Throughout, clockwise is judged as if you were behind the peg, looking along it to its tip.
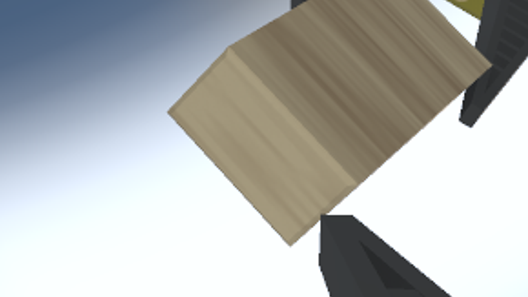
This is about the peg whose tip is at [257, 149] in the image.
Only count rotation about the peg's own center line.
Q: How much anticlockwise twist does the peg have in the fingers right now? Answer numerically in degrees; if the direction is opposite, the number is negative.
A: +11

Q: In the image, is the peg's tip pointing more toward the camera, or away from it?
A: toward

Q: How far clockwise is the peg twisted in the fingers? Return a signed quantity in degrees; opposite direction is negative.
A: -11
